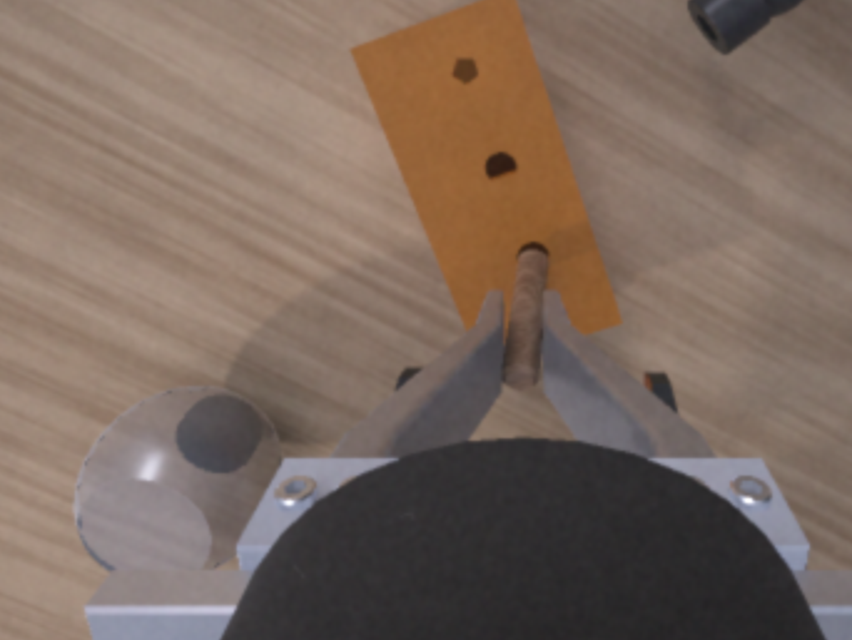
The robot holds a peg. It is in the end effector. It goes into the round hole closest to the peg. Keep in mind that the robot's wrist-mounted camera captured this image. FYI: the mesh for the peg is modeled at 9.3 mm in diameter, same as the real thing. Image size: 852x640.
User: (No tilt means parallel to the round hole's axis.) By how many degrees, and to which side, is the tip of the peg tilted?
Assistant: 6° to the right

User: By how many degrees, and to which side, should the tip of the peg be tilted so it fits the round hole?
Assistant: 6° to the left

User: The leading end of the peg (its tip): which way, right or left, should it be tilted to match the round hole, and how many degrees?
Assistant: Left, 6°

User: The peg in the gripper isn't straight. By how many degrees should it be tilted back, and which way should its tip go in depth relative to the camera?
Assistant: 18°, tip away from the camera

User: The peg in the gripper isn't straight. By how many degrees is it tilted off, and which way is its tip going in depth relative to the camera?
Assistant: 18°, tip toward the camera

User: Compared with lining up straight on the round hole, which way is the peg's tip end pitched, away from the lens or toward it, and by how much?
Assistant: Toward the lens, 18°
